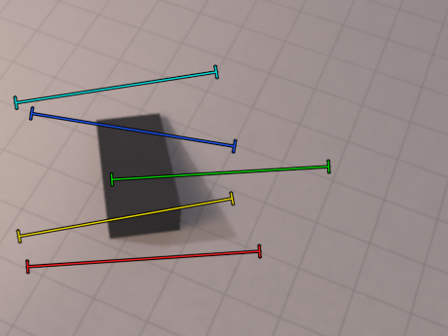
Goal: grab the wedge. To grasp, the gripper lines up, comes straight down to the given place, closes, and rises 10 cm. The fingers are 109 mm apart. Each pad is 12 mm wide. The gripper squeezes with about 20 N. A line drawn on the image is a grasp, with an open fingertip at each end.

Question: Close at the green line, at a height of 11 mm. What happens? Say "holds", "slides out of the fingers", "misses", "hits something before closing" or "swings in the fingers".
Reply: hits something before closing
